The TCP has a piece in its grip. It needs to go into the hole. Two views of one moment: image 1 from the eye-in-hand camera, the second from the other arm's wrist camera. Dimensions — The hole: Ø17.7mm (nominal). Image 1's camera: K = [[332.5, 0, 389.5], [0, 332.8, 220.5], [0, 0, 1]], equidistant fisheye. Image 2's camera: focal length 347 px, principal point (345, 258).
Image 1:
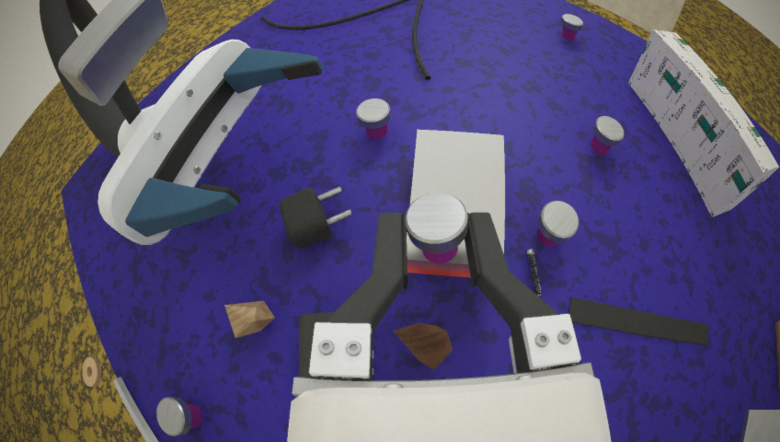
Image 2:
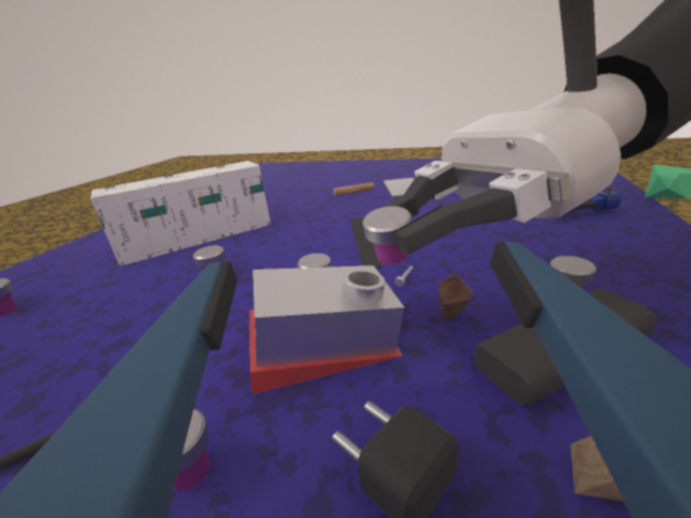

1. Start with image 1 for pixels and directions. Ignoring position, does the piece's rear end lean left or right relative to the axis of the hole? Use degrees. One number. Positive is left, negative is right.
4.0
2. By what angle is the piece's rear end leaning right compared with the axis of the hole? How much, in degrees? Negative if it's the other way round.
-4.0
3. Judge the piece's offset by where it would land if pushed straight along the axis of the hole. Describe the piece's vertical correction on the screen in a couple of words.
Move it up
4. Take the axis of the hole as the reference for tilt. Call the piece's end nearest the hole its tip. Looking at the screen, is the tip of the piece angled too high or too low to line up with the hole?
Too low
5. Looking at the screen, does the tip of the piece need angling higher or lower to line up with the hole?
Higher
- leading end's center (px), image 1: (439, 247)
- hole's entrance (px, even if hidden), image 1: (441, 223)
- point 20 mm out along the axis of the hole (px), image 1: (441, 210)
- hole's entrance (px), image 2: (364, 278)
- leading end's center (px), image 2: (392, 255)
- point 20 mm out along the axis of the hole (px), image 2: (368, 244)
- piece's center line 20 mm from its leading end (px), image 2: (387, 224)
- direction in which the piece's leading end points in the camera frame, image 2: [0.20, 0.80, 0.56]
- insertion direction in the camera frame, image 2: [-0.08, 0.91, 0.41]
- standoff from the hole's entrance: 12.9 mm
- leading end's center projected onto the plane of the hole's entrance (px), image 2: (389, 277)
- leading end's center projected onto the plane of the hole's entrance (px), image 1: (439, 252)
